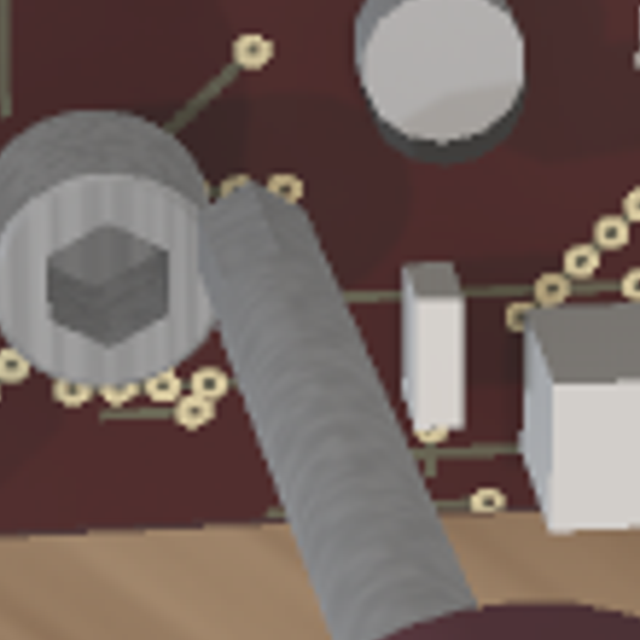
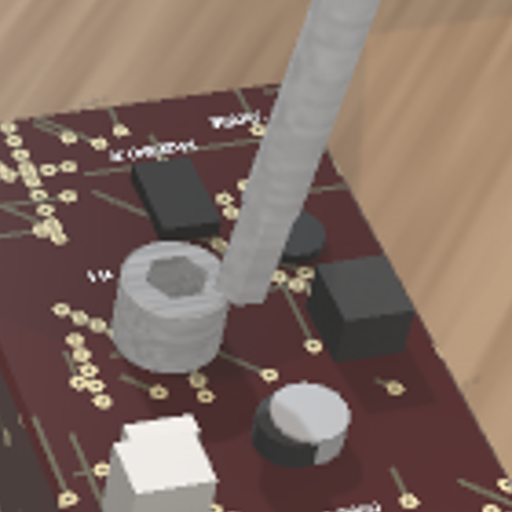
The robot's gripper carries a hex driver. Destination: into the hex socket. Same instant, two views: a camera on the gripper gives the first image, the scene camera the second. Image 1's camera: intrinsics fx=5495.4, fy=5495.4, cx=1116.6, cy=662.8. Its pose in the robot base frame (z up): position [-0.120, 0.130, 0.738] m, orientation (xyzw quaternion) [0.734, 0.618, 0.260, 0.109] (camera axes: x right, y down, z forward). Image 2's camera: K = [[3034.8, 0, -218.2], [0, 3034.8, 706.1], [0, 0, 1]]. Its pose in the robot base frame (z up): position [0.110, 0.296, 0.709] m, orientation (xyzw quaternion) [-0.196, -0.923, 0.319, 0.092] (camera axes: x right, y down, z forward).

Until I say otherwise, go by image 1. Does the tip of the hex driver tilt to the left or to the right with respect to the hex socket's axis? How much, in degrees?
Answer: 2° left

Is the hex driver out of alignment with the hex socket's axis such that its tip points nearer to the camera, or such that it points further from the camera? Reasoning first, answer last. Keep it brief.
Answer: Tip at [250, 237]
30 mm back along its center line: [348, 482]
If it were straight, that would be at [340, 564]
The difference has a component of 76.2 px nearer to the camera
At about 23.2 px/mm, that's 76.2 / 23.2 = 3.3 mm
Its tail end leans asin(3.3 / 30) = 6° that way, so its tip points further from the camera
Answer: further

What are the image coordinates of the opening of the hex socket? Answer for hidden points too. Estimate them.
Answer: [108, 285]

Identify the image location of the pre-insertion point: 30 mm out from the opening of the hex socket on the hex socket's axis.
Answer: [181, 614]

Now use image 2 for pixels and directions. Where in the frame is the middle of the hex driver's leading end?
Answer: [239, 289]

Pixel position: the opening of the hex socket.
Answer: [177, 276]

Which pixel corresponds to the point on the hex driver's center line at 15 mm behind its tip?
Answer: [287, 160]

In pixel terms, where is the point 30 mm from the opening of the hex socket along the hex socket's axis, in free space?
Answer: [229, 11]

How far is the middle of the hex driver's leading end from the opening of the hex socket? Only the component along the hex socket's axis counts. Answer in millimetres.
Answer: 3.1 mm

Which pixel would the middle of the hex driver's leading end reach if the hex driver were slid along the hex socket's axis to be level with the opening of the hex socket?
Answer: [234, 314]

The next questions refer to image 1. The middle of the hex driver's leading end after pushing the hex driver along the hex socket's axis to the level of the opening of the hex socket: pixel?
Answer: [241, 207]
